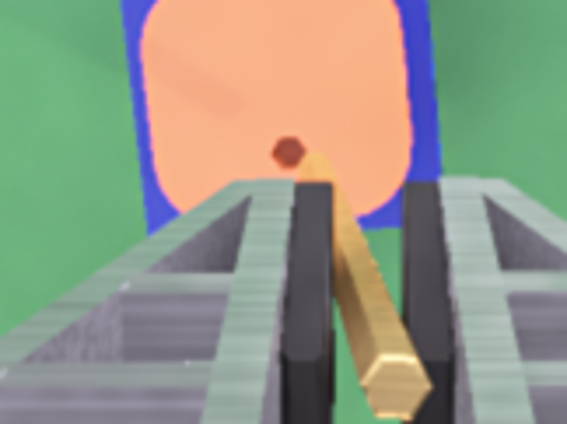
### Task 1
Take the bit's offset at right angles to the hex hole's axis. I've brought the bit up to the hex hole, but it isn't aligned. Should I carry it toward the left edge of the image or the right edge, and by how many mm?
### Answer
The left edge, 3.1 mm
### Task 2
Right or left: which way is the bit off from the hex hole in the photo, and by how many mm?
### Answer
Right, 3.1 mm
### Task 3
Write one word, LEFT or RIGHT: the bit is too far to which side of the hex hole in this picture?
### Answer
RIGHT
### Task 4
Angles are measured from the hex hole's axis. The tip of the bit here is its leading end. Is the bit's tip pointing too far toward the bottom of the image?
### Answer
Yes
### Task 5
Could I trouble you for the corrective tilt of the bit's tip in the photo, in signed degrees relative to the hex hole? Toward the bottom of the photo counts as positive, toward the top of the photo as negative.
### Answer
-2°
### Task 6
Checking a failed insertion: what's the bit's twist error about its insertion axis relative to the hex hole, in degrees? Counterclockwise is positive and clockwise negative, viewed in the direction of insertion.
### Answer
-10°
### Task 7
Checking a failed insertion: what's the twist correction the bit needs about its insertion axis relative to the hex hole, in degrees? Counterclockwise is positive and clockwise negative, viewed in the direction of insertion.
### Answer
10°
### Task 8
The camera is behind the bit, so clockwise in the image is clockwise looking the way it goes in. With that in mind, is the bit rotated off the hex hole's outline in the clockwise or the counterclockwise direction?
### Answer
It's rotated off in the clockwise direction.
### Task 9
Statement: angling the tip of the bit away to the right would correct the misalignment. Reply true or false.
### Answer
true
